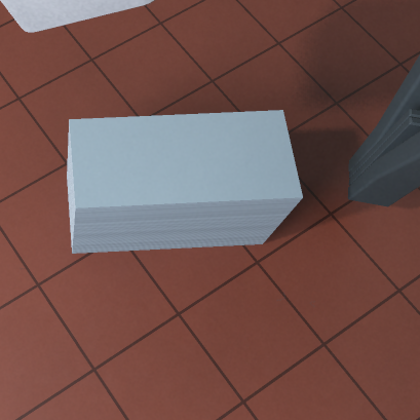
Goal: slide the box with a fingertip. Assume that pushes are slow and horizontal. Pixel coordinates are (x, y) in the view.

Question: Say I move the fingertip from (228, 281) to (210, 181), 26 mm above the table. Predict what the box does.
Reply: It slides, and turns counterclockwise by about 30° (seen from above).
